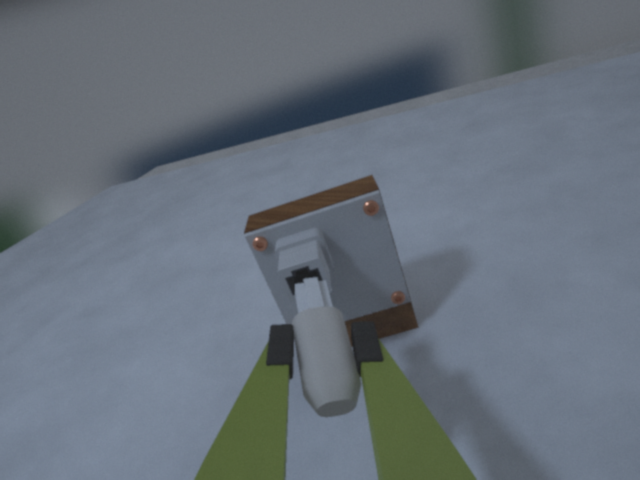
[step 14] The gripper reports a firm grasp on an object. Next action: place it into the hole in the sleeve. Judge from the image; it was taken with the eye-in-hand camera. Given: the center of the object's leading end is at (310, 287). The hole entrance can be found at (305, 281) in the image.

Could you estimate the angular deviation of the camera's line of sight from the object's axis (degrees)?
49°

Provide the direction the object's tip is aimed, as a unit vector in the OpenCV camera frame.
[-0.18, -0.65, 0.74]

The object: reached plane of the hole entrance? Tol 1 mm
no

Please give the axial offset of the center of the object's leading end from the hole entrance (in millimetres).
11.9 mm

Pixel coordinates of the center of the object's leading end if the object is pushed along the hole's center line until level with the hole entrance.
(309, 271)

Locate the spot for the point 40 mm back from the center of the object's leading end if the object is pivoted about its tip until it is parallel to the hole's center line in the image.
(313, 364)

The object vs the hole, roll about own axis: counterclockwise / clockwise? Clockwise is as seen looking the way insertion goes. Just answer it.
clockwise

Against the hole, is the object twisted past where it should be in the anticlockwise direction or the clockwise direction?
clockwise

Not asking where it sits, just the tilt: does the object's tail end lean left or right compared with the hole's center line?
right

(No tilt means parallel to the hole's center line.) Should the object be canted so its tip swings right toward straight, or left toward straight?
Right

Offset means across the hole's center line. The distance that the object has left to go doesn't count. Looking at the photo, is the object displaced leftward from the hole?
No

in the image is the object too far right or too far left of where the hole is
too far right

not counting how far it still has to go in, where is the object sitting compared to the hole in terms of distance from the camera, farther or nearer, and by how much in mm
nearer, 4.9 mm

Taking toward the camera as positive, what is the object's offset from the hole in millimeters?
4.9 mm

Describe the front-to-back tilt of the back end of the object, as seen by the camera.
Leaning away from the camera

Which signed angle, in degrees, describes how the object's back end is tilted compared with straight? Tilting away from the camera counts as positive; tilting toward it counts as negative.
+15°
